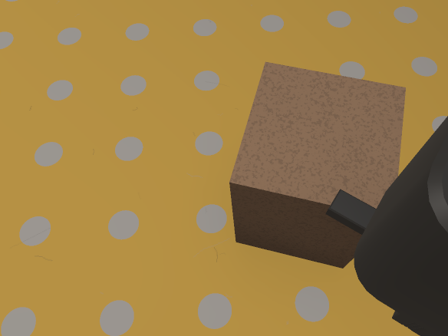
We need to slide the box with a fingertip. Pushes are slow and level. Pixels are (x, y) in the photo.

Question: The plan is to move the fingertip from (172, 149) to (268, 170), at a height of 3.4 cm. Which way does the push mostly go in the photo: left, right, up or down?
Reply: right

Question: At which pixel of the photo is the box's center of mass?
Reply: (308, 176)

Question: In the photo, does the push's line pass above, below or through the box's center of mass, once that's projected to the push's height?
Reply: Through it

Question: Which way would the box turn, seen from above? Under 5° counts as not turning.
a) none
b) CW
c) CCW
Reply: a
